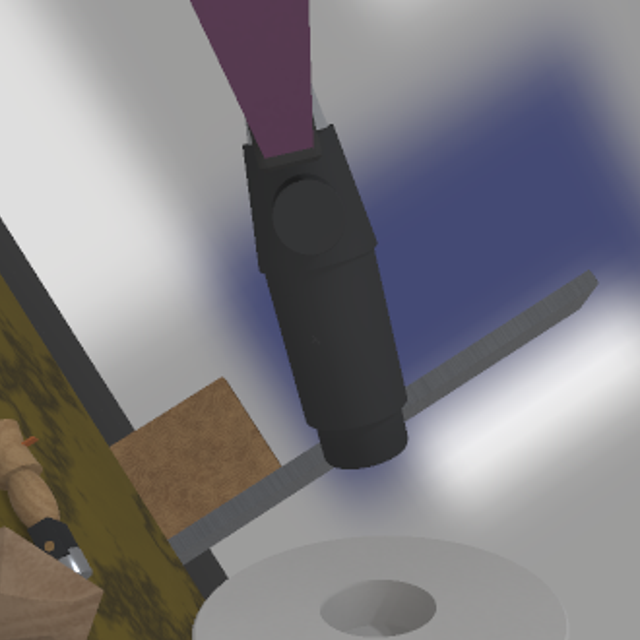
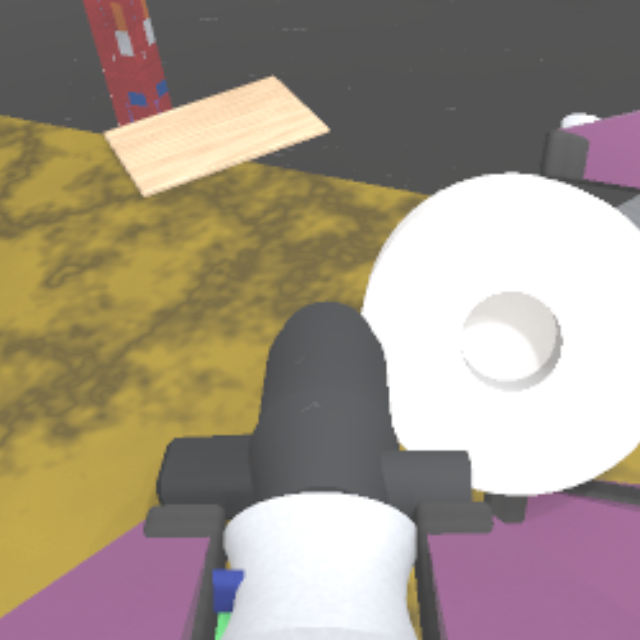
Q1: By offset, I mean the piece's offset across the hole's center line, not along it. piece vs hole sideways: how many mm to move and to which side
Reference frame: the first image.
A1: 1.1 mm, right
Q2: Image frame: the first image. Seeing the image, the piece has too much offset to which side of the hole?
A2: The left
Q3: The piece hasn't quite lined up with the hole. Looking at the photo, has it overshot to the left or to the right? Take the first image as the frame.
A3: It has overshot to the left.
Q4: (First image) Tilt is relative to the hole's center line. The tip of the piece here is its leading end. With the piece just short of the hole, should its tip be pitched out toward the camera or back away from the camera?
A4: Out toward the camera
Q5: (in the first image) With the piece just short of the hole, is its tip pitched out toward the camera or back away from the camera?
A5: Back away from the camera
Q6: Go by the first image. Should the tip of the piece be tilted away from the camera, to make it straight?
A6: No
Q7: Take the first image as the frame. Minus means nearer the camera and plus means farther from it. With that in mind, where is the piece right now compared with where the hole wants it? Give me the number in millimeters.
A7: +25.9 mm
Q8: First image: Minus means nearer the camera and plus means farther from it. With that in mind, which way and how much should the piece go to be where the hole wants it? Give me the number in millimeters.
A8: -25.9 mm
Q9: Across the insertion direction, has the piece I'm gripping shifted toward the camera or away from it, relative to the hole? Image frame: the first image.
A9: It has shifted away from the camera.
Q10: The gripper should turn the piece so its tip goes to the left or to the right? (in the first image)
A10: So the tip goes to the left.
